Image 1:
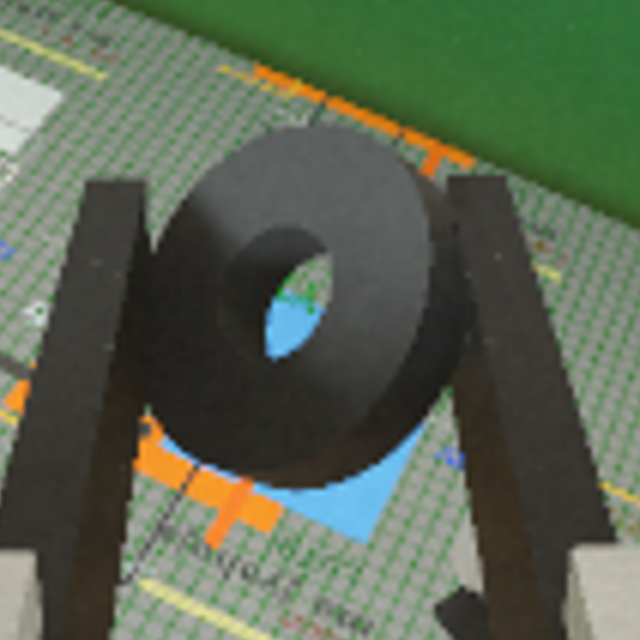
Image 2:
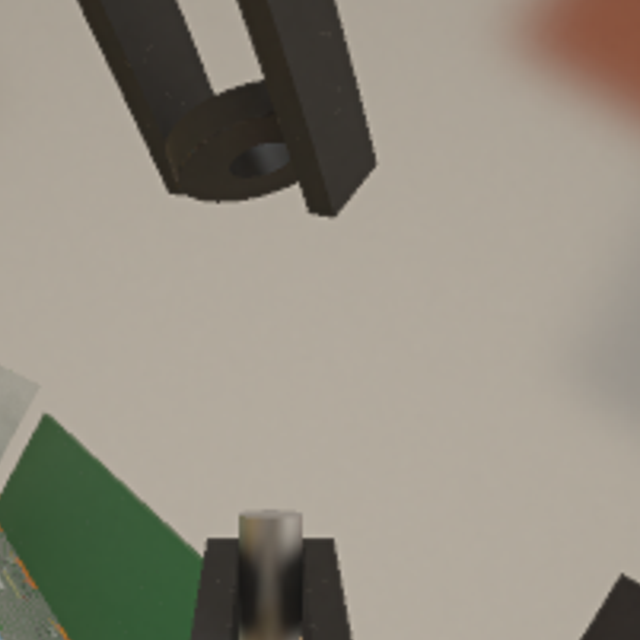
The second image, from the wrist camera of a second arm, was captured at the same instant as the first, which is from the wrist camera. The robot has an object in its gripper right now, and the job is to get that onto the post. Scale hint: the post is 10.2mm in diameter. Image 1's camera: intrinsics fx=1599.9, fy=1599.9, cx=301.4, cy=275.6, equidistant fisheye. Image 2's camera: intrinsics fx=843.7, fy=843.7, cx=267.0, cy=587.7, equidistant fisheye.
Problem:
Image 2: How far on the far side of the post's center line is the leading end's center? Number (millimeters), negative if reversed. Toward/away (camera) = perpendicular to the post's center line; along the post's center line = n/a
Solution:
9

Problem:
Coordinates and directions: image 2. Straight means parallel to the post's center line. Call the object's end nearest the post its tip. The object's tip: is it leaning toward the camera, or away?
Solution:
toward
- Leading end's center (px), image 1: (321, 318)
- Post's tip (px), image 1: (495, 552)
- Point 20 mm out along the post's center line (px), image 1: (468, 509)
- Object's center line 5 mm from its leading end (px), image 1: (286, 299)
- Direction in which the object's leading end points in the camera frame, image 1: [0.58, 0.32, 0.75]
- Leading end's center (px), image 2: (261, 160)
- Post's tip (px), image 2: (270, 514)
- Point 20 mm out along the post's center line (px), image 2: (270, 388)
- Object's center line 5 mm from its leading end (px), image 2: (253, 137)
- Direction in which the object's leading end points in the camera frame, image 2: [0.30, 0.95, 0.01]
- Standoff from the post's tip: 60 mm
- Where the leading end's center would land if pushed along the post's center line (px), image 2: (261, 507)
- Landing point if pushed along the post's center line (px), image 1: (444, 503)

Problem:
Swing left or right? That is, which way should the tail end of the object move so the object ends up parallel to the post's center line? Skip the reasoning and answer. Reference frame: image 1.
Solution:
Right

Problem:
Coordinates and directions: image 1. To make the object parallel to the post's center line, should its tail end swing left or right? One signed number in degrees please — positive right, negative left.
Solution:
20.8

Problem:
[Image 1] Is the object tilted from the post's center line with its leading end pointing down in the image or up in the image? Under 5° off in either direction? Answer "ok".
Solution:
ok
